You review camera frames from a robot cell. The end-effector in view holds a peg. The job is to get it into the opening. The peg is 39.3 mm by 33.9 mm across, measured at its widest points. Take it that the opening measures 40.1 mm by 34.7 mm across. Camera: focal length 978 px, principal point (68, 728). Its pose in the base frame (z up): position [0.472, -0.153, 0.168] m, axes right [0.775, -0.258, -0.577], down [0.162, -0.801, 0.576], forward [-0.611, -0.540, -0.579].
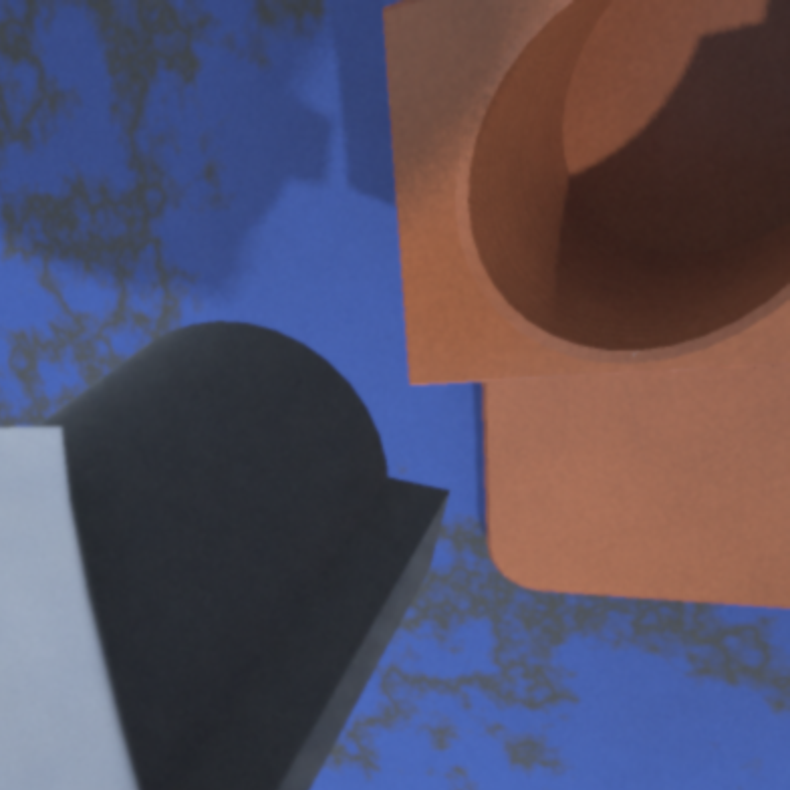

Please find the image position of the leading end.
(235, 478)
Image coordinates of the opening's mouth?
(646, 175)
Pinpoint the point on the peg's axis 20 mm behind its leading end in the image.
(155, 564)
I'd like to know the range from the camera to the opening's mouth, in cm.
12.3 cm
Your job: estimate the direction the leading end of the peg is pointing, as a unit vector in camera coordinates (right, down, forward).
[0.50, -0.58, 0.65]
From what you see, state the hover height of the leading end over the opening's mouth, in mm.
30.5
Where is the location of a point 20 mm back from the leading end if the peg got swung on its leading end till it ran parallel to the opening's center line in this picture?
(137, 565)
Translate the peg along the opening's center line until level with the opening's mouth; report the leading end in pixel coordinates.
(349, 375)
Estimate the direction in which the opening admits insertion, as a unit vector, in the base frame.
[0.00, 0.00, -1.00]
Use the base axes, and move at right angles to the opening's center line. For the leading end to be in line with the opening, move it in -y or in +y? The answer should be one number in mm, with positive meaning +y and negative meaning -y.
17.8
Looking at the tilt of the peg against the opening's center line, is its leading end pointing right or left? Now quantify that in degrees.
5° left
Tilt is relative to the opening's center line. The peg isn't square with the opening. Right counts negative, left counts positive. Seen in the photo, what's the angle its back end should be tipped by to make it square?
5°
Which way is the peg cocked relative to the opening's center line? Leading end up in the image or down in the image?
Down
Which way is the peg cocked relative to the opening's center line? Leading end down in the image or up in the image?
Down
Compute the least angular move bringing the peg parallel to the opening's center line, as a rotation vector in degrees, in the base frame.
[1, -6, 0]
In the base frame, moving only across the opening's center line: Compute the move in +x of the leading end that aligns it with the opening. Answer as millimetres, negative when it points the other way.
32.4
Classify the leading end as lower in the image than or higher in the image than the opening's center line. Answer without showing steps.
Lower
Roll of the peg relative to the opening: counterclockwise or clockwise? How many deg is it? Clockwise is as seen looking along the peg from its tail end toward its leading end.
15° clockwise
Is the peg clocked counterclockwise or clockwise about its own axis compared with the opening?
Clockwise
